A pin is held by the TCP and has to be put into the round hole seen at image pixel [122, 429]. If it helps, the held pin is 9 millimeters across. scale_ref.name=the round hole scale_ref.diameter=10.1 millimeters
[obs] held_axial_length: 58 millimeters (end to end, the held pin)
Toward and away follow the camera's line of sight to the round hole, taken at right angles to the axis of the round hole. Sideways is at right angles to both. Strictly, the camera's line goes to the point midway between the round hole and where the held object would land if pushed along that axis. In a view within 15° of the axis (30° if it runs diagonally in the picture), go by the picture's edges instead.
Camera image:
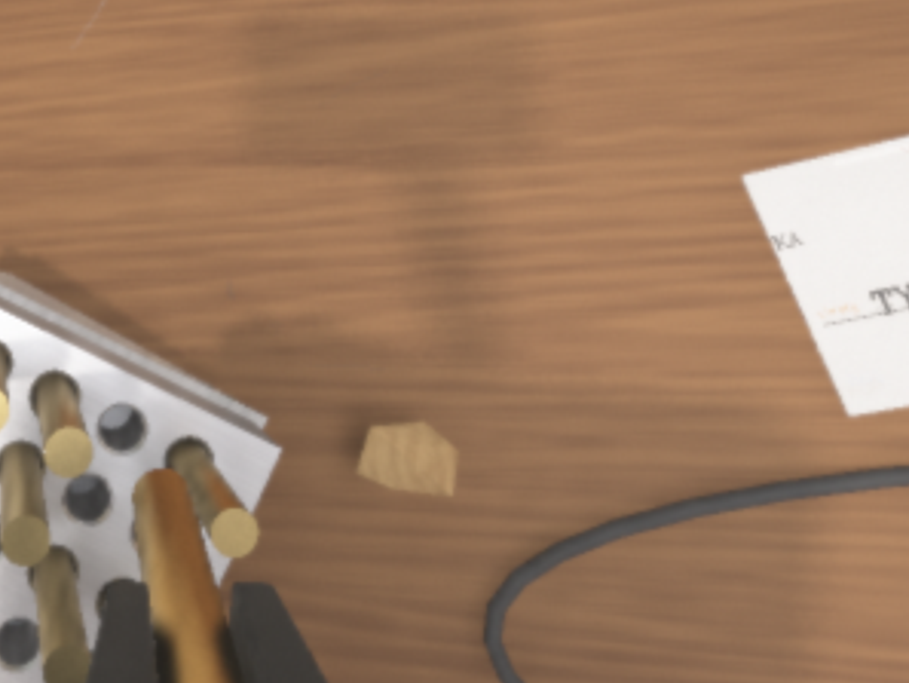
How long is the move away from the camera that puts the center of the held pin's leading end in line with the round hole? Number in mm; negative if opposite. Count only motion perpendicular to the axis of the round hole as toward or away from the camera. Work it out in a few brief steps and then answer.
Leading end at [161, 497], round hole at [122, 429]
Gap along the axis ≈ 68.2 mm
Pushed straight in, it lands at [106, 386]
Its miss has a component of 45.3 px closer to the camera
Scale that way ≈ 4.45 px/mm
Offset = 45.3 / 4.45 = 10.2 mm
Answer: 10.2
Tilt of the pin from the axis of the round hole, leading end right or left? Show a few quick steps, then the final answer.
Leading end at [161, 497]
30 mm back along its center line: [181, 597]
If it were straight, that would be at [207, 591]
The difference has a component of 26.5 px left
At about 8.58 px/mm, that's 26.5 / 8.58 = 3.1 mm
Its rear end leans asin(3.1 / 30) = 6° that way, so its leading end points right
Answer: Right
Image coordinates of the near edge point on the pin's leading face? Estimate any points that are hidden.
[148, 470]
